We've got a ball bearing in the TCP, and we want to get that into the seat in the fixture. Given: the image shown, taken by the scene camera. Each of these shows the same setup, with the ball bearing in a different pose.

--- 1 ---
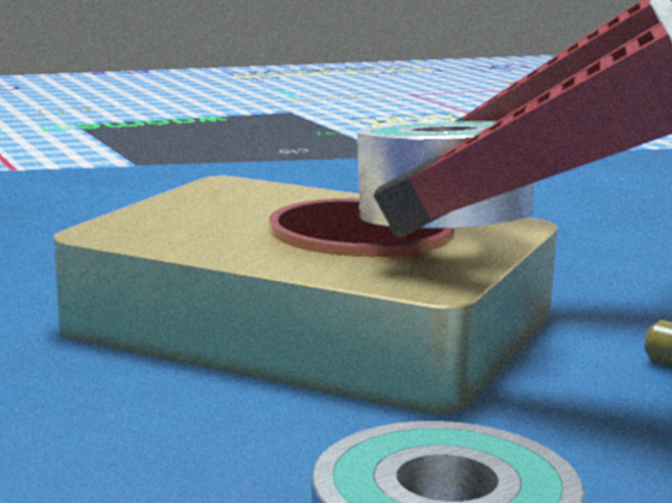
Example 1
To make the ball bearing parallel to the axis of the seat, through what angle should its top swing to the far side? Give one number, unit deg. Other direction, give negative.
-6
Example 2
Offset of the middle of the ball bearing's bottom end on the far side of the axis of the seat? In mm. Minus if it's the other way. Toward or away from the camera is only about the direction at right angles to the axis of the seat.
-10.7
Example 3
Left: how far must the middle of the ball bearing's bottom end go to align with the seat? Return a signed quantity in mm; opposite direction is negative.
22.7
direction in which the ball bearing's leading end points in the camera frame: [0.03, 0.97, 0.24]

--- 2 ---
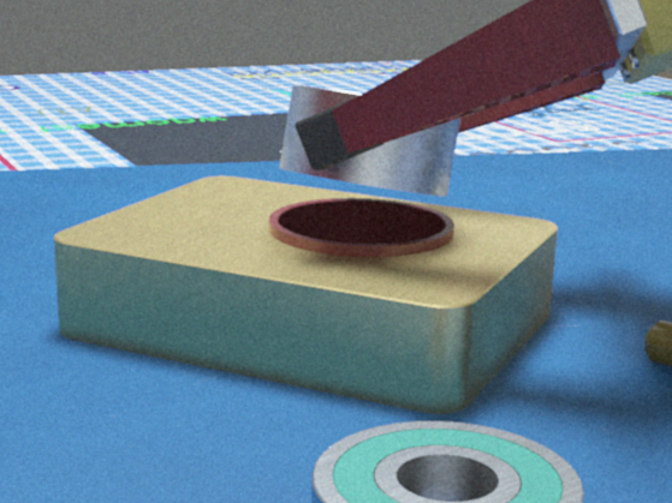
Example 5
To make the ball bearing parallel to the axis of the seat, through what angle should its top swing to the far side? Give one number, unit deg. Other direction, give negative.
-11
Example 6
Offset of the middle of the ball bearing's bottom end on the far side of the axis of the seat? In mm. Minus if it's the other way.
-2.3
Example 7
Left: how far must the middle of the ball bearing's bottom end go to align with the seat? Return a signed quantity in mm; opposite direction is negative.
0.1
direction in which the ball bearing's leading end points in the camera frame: [-0.17, 0.98, 0.15]

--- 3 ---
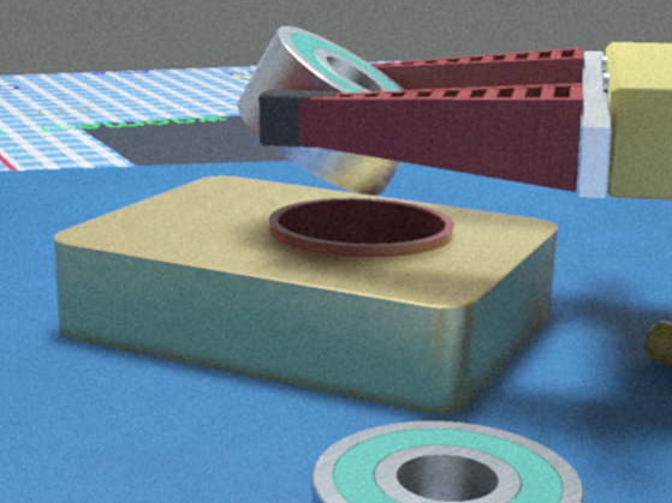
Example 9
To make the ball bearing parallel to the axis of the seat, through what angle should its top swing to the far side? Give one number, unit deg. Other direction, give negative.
6
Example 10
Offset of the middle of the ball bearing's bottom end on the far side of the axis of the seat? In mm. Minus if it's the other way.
-1.2
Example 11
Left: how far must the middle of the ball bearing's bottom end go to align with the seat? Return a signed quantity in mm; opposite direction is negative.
-13.9
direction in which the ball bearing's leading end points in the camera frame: [-0.52, 0.77, 0.37]

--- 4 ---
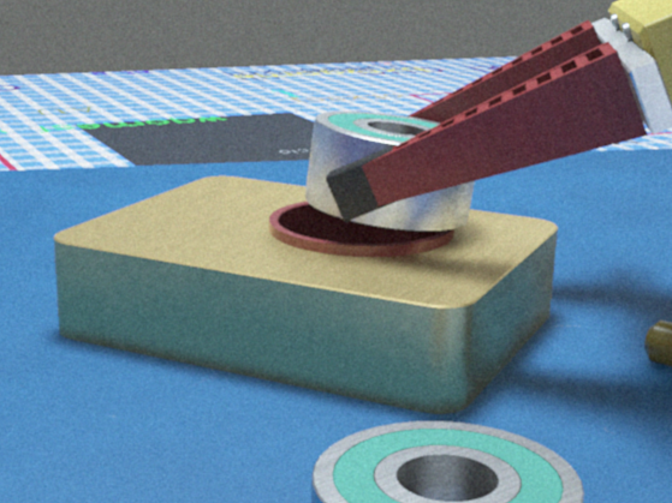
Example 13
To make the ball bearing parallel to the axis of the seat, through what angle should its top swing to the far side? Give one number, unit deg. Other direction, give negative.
-1
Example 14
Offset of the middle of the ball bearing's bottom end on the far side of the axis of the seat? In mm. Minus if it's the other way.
5.5
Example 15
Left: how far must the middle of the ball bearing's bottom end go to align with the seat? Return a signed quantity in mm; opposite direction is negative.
6.7
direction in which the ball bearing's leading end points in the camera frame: [-0.14, 0.94, 0.32]

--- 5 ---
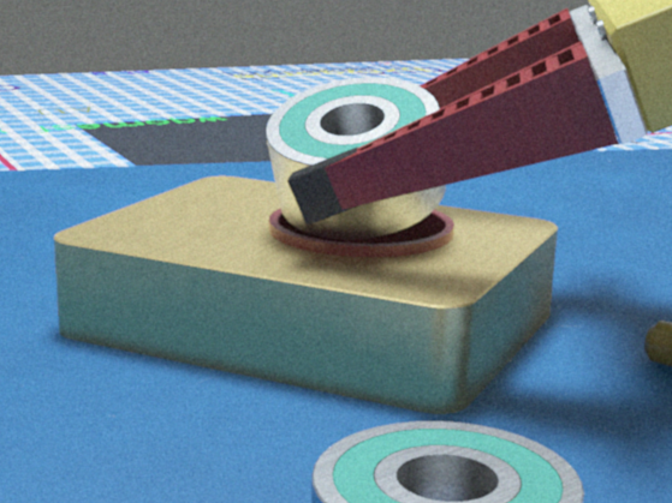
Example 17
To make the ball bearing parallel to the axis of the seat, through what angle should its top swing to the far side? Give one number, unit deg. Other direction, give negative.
19
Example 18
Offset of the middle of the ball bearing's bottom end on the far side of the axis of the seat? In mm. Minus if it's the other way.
0.1
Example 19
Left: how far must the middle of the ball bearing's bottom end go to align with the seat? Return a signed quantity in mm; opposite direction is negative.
0.0
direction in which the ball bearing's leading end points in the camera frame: [0.12, 0.77, 0.63]

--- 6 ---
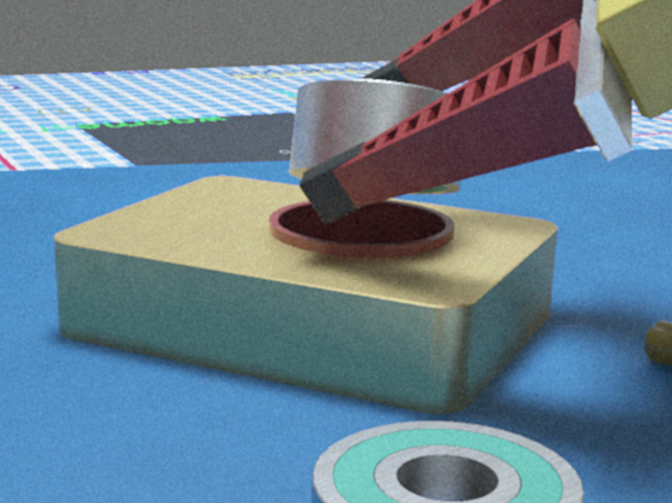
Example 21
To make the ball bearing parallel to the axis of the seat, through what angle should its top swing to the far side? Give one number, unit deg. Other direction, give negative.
-20
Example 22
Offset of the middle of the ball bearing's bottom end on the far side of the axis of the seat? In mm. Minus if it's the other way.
-6.2
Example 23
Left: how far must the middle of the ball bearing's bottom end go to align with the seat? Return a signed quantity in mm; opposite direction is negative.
3.1
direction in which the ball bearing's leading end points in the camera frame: [-0.10, 0.99, -0.01]

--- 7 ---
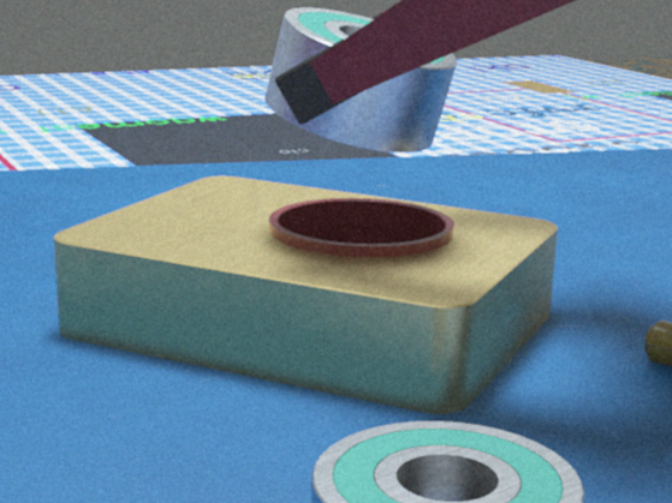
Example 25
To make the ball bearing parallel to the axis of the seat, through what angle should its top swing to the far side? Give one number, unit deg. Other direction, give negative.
6
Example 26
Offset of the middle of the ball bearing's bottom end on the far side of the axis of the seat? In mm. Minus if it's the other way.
-4.5
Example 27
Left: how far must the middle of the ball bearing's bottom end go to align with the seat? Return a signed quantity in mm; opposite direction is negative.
-4.1
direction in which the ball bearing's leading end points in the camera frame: [-0.26, 0.87, 0.42]
